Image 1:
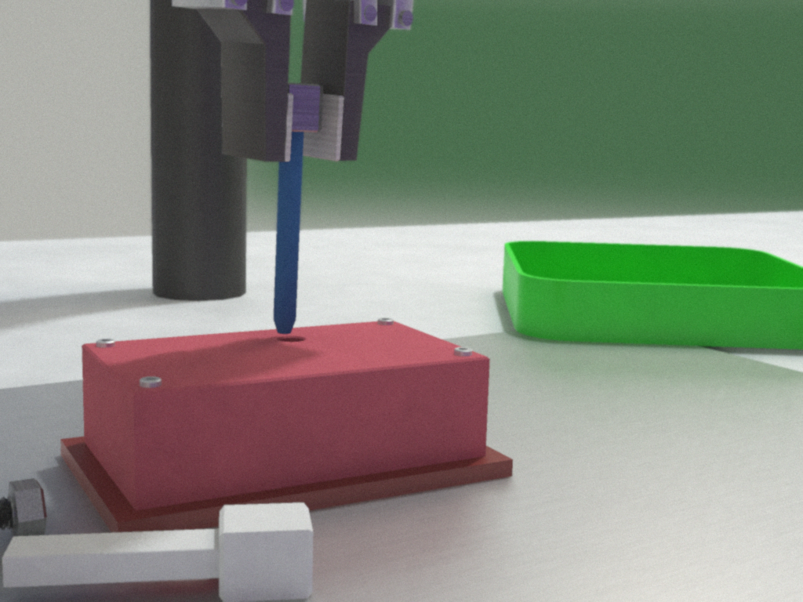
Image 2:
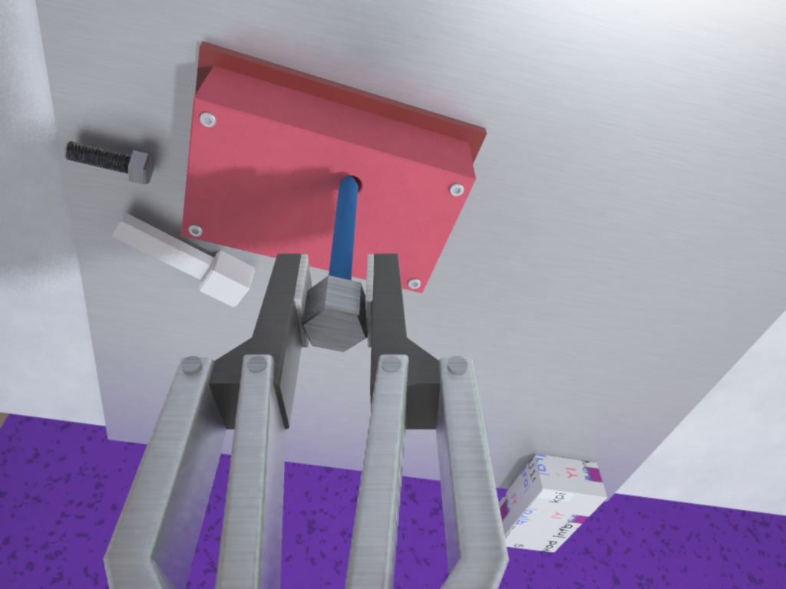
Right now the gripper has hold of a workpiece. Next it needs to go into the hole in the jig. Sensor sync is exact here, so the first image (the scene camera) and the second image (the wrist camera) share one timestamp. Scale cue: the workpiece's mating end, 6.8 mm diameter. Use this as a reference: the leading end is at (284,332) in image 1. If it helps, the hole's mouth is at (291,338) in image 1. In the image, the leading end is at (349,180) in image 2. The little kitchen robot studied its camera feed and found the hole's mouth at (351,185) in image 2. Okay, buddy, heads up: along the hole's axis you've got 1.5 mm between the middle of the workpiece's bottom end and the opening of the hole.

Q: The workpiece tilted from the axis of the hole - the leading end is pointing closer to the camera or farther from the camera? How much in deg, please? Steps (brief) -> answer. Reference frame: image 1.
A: If it were straight, the workpiece would be seen about 78° from end-on
It's seen about 76° from end-on
Its back end leans 78 - 76 = 2° closer to the camera, so its leading end points farther from the camera
=> 2° farther
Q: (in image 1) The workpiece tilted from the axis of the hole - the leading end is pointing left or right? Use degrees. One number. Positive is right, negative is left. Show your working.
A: Leading end at (284,332)
50 mm back along its center line: (290,164)
If it were straight, that would be at (285,163)
The difference has a component of 5.3 px right
At about 3.48 px/mm, that's 5.3 / 3.48 = 1.5 mm
Its back end leans asin(1.5 / 50) = 2° that way, so its leading end points left
=> -2
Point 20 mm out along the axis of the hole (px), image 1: (292,272)
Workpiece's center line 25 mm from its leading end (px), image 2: (345,223)
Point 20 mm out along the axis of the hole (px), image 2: (347,216)
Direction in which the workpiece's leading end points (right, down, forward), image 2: [0.00, -0.70, 0.72]
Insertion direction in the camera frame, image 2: [0.00, -0.66, 0.75]
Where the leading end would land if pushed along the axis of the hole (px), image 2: (349,178)
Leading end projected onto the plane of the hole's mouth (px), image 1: (284,337)
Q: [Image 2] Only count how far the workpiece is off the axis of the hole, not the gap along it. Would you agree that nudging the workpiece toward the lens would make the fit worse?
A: Yes
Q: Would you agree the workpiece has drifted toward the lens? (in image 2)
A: Yes
